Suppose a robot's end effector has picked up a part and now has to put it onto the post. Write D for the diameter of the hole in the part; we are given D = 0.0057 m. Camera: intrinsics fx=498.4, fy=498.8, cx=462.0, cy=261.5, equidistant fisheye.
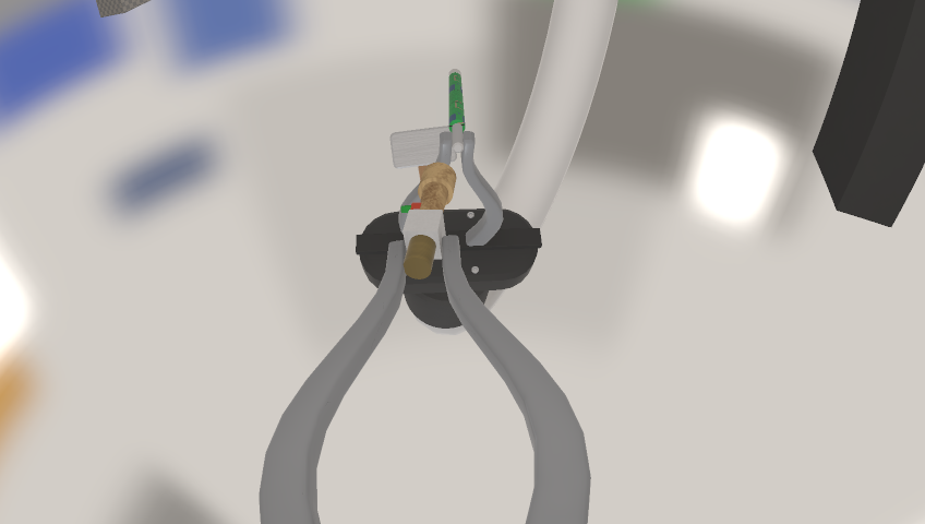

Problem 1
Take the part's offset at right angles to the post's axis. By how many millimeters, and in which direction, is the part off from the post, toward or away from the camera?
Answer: 2 mm away from the camera
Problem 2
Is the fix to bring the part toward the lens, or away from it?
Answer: Toward the lens, 2 mm.
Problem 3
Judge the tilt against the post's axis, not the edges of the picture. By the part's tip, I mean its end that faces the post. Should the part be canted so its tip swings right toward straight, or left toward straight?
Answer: Left
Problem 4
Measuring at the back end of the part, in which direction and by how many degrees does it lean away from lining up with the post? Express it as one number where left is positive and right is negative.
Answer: +6.9°
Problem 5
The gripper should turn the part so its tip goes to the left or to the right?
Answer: So the tip goes to the left.
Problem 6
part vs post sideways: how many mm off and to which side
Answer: 8 mm, left
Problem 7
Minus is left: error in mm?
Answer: -8 mm
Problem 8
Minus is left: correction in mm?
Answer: 8 mm
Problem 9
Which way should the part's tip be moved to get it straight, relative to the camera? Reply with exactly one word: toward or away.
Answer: away
